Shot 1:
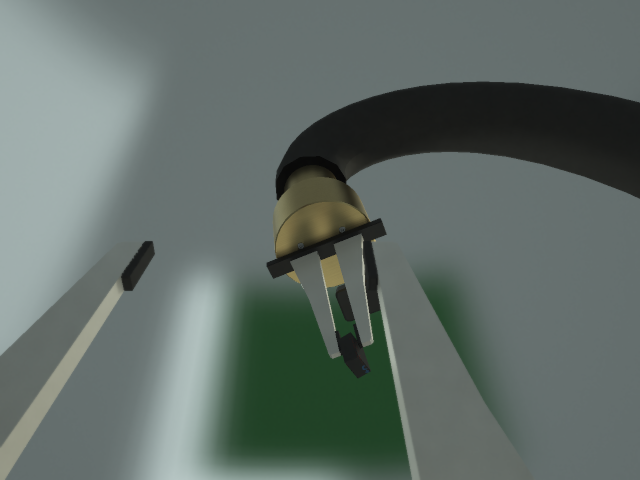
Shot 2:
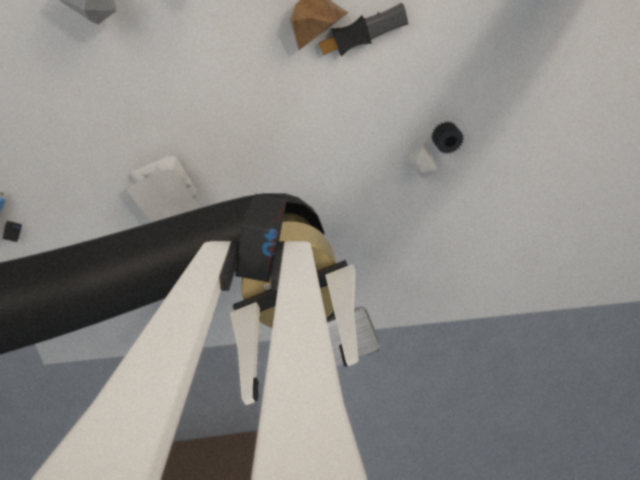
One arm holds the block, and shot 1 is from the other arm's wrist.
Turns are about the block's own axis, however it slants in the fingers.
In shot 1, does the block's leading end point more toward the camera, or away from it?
toward
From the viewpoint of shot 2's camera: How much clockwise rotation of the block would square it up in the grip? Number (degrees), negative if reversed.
-11
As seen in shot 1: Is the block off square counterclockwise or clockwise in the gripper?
counterclockwise
